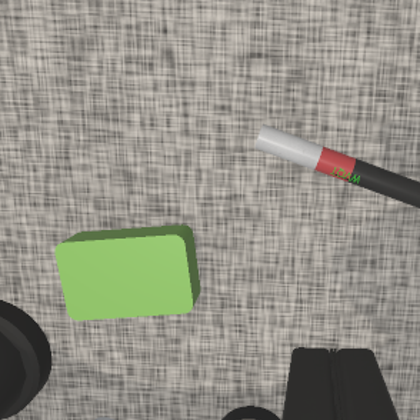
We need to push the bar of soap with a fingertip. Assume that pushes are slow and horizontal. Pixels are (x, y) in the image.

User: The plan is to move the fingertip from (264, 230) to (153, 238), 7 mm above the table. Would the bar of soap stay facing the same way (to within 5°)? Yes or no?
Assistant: No
